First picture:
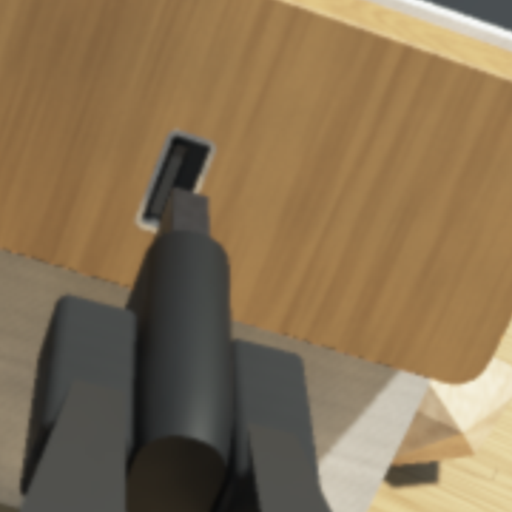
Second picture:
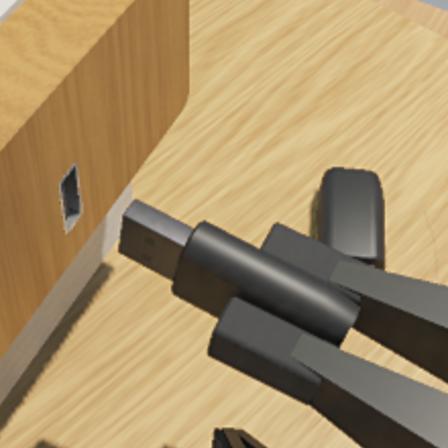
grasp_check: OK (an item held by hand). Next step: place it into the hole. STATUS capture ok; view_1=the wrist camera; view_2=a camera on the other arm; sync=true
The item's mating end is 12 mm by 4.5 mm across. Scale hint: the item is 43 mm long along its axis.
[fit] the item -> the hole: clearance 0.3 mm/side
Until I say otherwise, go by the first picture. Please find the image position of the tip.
(175, 232)
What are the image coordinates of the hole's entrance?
(175, 184)
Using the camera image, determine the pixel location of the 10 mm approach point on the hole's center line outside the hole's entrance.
(179, 217)
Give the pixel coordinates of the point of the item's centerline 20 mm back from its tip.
(172, 340)
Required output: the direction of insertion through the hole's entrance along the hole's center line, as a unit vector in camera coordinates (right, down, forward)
[-0.05, -0.35, 0.93]
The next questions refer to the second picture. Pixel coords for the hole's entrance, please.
(70, 199)
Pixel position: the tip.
(125, 225)
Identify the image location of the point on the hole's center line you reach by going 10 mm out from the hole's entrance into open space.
(120, 217)
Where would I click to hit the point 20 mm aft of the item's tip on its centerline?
(226, 278)
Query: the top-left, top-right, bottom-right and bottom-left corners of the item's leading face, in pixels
(135, 196), (129, 235), (116, 253), (122, 214)
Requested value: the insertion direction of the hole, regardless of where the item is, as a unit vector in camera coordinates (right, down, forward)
[-0.87, -0.34, 0.36]
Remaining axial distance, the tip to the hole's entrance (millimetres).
11.0 mm
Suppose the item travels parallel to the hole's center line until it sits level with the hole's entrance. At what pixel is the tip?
(71, 205)
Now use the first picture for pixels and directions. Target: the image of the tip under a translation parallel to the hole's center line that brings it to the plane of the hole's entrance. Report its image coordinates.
(171, 195)
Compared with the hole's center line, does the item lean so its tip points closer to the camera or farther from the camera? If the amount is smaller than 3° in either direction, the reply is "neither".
Closer
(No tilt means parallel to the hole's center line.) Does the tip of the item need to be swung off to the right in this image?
No.
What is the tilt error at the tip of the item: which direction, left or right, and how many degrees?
Right, 5.2°
